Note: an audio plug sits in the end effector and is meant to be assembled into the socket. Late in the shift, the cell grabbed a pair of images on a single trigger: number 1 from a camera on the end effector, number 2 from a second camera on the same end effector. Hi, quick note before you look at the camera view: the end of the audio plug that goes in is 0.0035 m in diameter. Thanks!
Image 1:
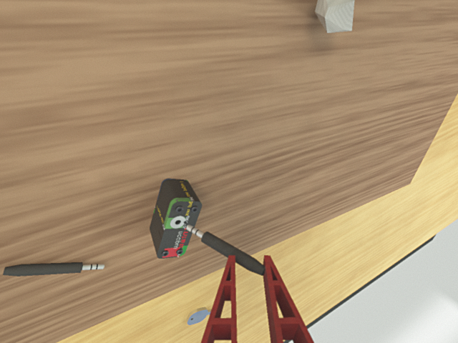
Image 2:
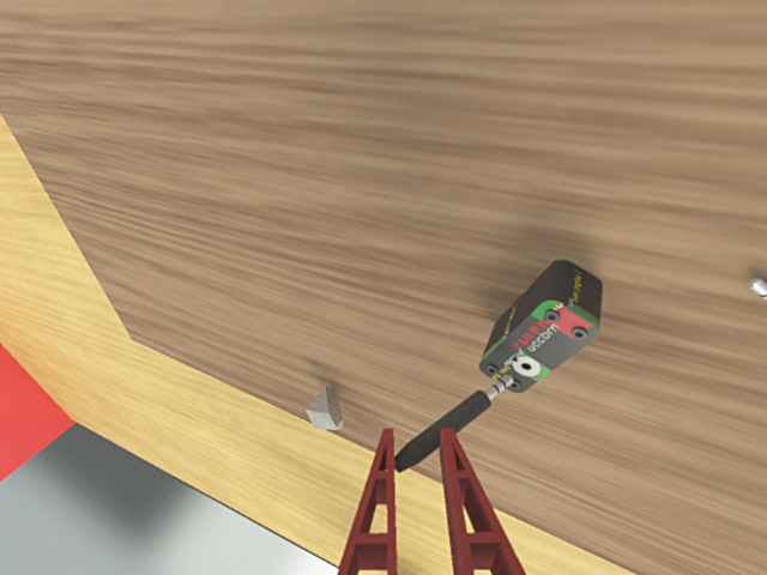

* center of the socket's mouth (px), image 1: (177, 222)
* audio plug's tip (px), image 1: (187, 226)
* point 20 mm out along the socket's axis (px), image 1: (187, 245)
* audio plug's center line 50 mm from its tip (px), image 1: (258, 268)
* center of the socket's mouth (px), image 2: (526, 366)
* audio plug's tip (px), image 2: (510, 378)
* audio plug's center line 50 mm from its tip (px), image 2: (403, 460)
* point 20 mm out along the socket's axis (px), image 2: (515, 408)
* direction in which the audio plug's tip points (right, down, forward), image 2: [0.80, -0.40, 0.44]
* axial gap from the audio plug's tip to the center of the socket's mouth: 7 mm
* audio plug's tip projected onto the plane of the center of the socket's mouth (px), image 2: (514, 364)
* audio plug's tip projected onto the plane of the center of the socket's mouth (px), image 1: (184, 219)
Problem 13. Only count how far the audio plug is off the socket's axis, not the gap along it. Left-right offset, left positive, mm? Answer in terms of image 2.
4 mm
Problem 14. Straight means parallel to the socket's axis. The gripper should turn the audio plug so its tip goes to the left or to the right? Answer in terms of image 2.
So the tip goes to the left.
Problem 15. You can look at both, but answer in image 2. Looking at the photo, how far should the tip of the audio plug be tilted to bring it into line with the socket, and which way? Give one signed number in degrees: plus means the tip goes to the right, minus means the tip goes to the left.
-27°
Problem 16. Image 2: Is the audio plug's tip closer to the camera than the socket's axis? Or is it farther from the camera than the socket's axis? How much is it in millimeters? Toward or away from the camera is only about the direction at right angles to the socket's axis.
farther, 1 mm
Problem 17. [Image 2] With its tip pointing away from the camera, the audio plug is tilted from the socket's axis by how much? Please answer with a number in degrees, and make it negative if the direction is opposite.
-2
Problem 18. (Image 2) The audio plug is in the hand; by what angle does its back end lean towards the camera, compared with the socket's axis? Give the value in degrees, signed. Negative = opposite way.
-2
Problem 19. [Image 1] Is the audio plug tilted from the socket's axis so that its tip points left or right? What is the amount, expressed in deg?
left, 27°
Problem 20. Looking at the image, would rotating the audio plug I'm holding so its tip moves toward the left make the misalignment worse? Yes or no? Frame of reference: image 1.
Yes
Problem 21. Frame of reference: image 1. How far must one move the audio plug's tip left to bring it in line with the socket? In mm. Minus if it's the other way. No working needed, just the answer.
4
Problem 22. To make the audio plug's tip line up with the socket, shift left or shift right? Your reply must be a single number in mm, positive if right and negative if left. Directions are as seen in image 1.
-4
